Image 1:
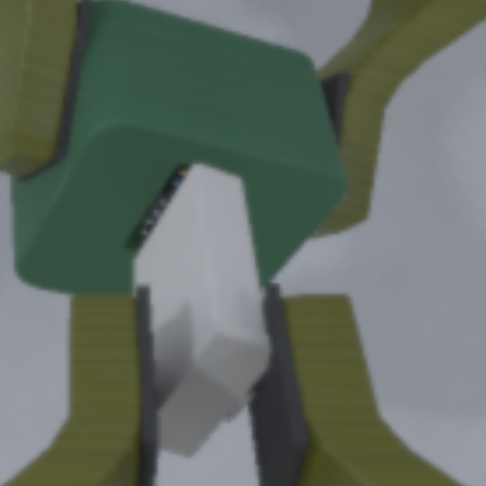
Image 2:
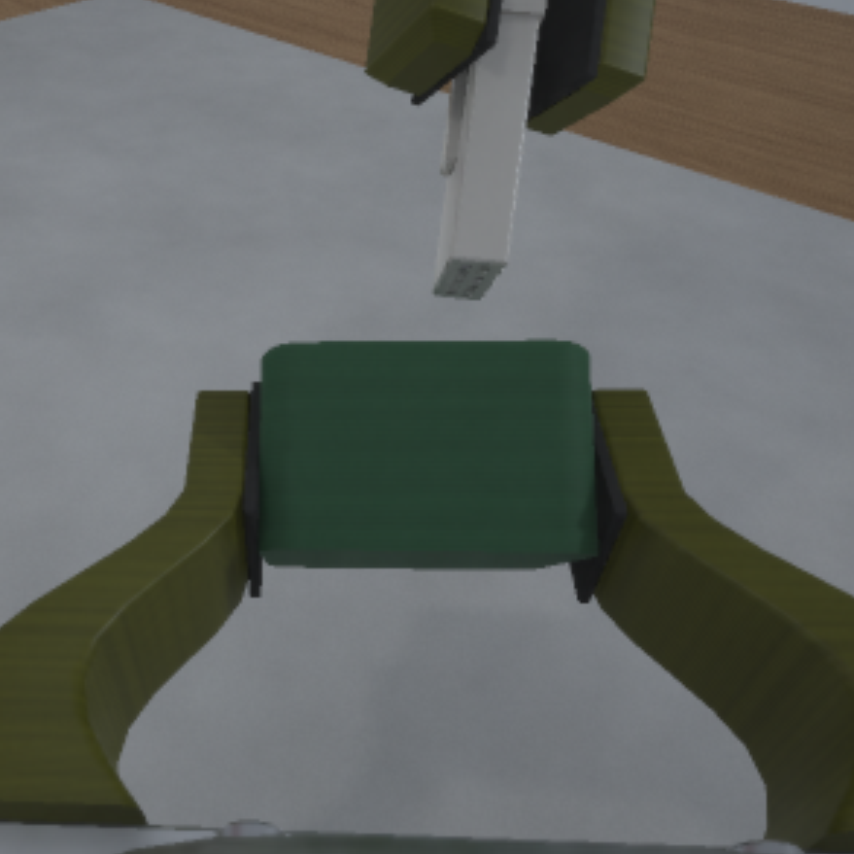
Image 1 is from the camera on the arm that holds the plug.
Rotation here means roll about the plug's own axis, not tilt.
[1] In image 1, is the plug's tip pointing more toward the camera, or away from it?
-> Away
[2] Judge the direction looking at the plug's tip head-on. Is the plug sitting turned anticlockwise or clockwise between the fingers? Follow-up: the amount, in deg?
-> Anticlockwise, 23°
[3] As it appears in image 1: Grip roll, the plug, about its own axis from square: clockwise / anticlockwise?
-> Clockwise
